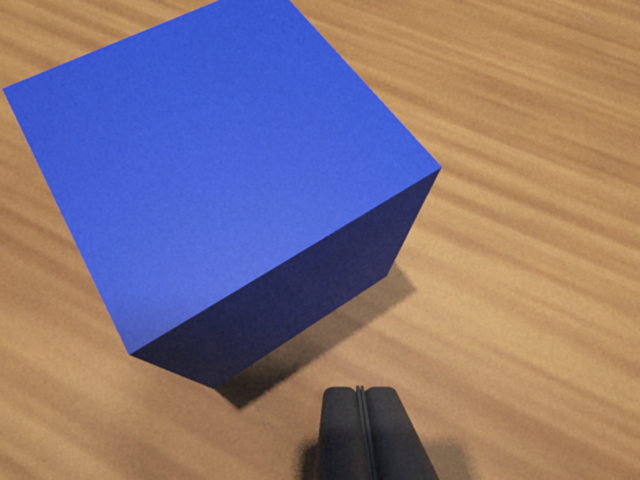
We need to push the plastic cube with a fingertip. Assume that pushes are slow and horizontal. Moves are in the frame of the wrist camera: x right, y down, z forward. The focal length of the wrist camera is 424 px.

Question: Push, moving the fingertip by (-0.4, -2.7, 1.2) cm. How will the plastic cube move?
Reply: It slides, and turns counterclockwise by about 15° (seen from above).
